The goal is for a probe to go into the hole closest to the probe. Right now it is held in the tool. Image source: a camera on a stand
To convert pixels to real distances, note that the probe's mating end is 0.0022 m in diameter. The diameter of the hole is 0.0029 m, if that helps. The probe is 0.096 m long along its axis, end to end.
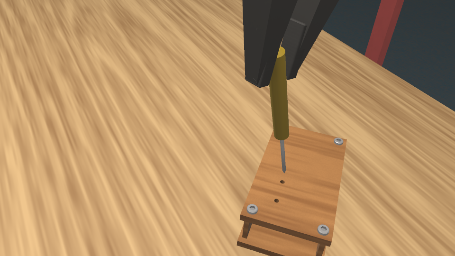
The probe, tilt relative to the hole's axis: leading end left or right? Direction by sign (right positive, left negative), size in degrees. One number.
8.5
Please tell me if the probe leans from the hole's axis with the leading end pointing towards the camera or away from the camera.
away
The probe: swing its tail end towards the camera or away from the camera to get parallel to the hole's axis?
away
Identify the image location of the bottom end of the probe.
(284, 173)
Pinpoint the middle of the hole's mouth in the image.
(282, 181)
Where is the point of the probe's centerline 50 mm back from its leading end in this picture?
(280, 118)
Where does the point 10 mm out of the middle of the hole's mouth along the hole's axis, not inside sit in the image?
(284, 170)
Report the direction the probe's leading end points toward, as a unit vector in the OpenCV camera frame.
[0.15, 0.64, 0.75]
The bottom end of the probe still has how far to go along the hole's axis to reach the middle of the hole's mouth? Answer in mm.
8.1 mm
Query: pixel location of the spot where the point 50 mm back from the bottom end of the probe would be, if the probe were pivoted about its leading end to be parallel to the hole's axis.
(297, 106)
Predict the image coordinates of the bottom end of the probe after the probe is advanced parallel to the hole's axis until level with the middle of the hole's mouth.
(282, 182)
